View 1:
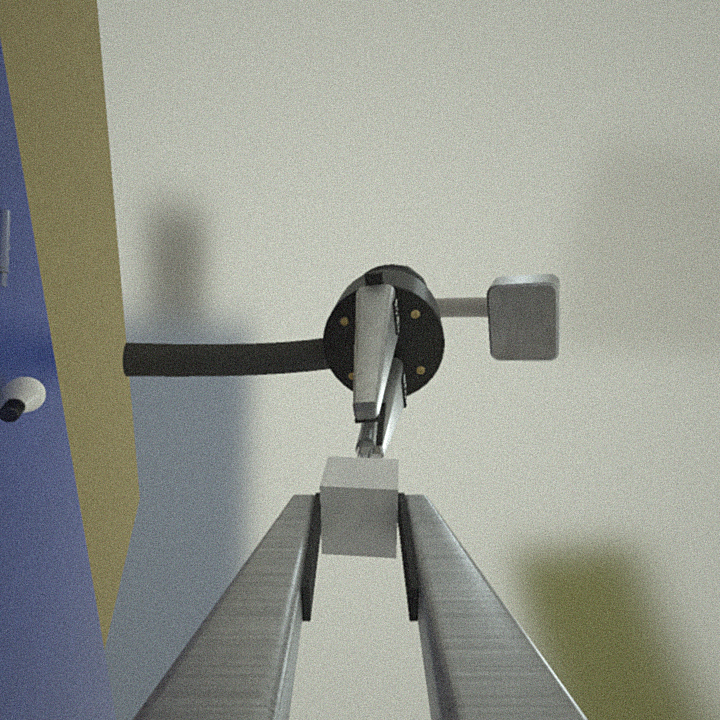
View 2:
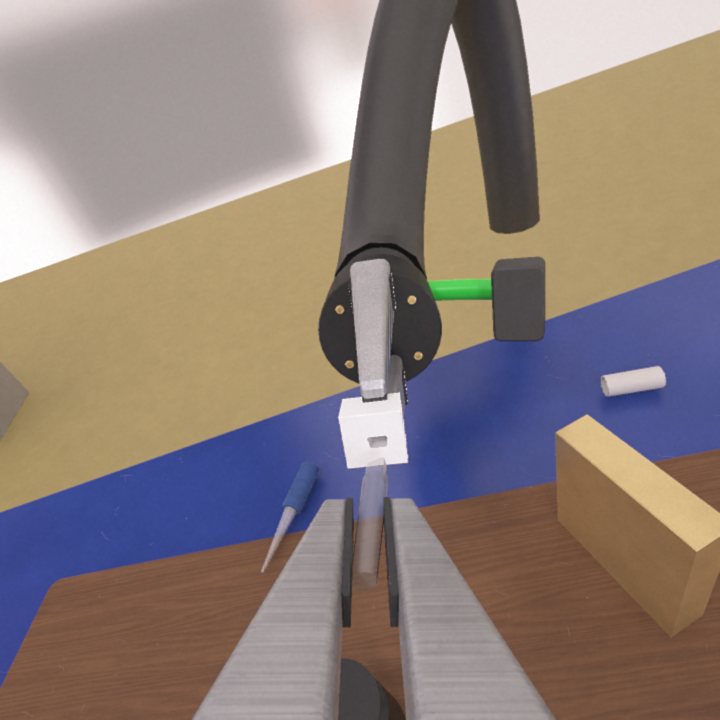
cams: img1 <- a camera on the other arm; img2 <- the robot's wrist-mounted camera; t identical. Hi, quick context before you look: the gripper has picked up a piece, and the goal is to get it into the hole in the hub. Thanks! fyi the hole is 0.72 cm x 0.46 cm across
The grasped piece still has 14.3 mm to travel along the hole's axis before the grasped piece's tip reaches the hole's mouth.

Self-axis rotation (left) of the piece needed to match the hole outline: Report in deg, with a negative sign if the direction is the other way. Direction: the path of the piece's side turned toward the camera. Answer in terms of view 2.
-18

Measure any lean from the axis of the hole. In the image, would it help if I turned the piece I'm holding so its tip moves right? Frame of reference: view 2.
No

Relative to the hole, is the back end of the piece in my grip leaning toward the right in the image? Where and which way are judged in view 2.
No

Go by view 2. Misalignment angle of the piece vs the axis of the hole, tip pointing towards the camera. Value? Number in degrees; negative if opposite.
0

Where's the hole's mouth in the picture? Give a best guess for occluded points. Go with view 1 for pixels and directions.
(360, 485)

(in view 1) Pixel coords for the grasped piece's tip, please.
(363, 460)

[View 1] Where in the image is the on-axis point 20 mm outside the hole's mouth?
(365, 452)

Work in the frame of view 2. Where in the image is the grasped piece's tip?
(377, 464)

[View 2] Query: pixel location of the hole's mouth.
(378, 442)

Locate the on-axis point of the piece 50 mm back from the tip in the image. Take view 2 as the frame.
(363, 581)

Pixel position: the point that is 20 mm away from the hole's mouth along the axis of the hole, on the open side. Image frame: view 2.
(376, 473)

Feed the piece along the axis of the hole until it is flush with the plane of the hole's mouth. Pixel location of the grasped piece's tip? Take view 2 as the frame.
(378, 443)

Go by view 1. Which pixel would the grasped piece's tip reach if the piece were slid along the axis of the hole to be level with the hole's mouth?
(359, 485)
